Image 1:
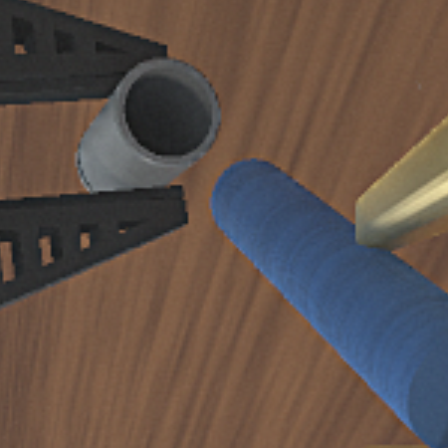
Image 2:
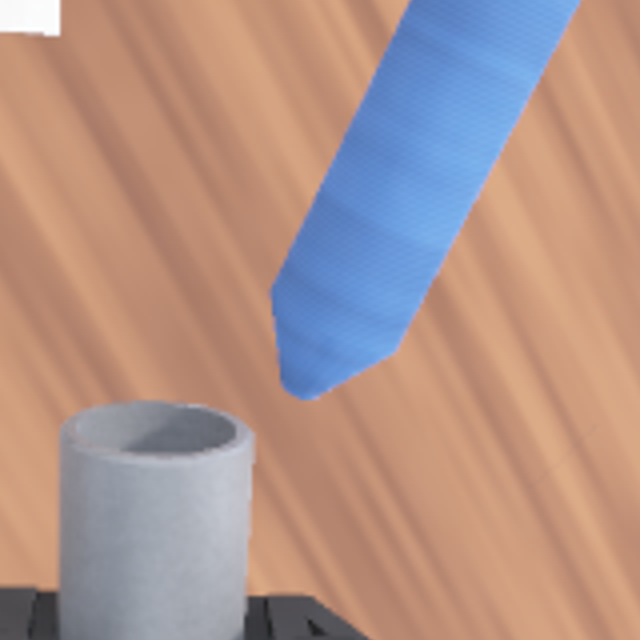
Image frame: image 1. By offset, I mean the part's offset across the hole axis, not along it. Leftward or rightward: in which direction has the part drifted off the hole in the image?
Rightward

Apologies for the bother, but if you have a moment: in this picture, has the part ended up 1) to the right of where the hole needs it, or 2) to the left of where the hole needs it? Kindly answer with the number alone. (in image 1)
1

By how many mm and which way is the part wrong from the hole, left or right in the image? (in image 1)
9.8 mm right

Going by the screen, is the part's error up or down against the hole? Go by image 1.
The error is down on the screen.

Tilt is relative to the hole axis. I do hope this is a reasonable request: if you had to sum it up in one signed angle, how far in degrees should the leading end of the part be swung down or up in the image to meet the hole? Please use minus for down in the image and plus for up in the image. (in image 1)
-22.2°

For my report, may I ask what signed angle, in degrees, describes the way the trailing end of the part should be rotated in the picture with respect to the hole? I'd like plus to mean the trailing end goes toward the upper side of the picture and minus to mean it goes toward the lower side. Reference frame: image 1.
+22.2°

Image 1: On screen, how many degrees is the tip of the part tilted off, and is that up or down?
22.2°, up
